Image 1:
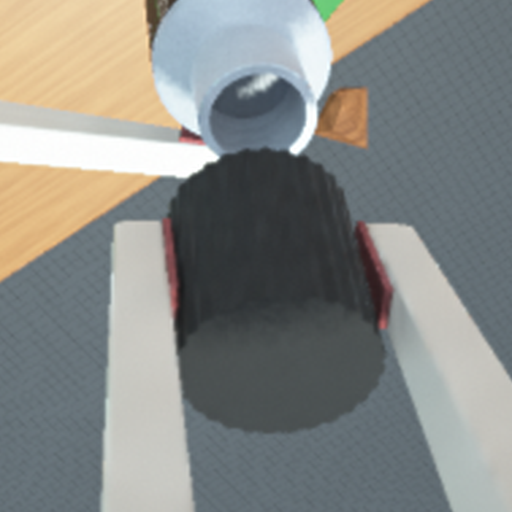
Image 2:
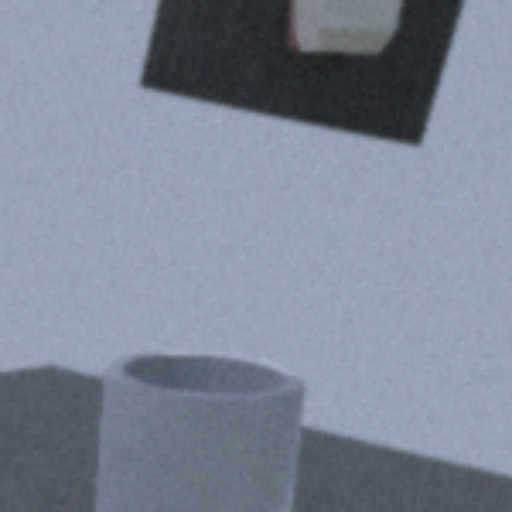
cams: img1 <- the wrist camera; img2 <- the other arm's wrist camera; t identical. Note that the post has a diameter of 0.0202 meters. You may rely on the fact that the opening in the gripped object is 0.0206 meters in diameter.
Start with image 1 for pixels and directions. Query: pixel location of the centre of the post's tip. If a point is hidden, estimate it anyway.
[258, 118]

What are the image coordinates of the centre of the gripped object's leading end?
[256, 218]

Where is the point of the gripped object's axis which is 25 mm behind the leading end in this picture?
[276, 345]

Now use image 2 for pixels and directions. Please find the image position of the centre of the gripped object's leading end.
[277, 115]

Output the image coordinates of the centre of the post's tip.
[204, 373]

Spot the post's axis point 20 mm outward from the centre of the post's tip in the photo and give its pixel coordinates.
[222, 173]

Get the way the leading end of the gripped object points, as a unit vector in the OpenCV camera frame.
[-0.20, 0.93, 0.30]

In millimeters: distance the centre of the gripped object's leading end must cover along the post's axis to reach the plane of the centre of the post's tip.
25.7 mm

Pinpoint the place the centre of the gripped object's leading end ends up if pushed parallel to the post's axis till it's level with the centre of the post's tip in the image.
[250, 381]

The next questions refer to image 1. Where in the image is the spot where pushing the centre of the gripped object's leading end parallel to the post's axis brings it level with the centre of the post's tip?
[237, 138]

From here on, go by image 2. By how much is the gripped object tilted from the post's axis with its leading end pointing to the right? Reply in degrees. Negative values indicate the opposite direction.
-9

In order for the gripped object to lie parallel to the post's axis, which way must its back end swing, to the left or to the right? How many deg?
Left, 9 deg

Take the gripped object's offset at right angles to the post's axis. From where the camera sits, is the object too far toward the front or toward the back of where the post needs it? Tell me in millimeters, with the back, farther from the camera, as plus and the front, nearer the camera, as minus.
-2.1 mm
